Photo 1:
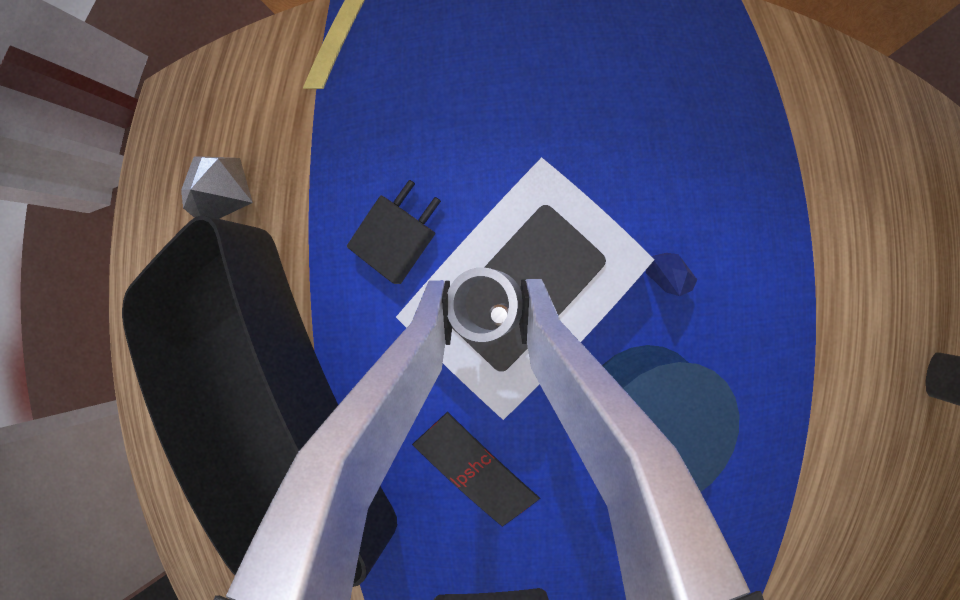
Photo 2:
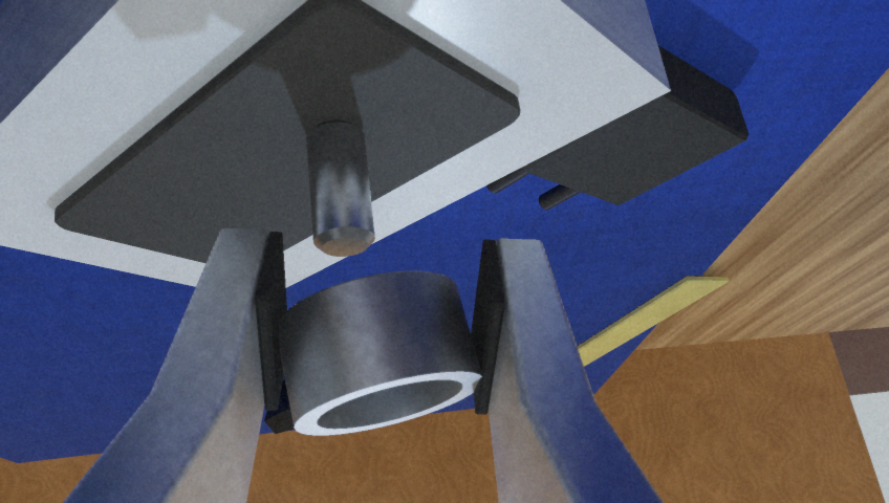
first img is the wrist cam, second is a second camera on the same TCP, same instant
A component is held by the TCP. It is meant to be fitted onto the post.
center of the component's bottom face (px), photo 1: (490, 303)
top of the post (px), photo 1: (498, 315)
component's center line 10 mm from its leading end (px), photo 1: (483, 304)
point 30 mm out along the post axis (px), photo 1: (490, 320)
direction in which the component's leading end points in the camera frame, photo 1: [0.27, -0.02, 0.96]
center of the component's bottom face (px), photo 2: (368, 309)
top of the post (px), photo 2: (345, 247)
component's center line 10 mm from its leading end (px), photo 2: (383, 375)
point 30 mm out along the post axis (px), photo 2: (363, 459)
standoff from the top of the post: 8.0 mm
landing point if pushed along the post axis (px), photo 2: (363, 259)
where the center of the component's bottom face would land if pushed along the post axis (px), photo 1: (492, 303)

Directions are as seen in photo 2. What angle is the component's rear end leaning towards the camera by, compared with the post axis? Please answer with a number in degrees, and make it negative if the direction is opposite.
0

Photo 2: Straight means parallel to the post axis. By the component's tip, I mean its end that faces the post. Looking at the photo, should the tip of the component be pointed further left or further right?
It should be pointed further right.

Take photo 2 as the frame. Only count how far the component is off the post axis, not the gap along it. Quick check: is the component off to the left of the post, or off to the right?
It's off to the right.

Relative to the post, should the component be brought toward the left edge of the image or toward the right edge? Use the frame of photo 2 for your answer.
It should be brought toward the left edge.

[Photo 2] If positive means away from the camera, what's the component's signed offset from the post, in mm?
+5.0 mm

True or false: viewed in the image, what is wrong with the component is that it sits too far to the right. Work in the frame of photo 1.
False

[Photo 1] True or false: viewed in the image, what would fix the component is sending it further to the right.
True
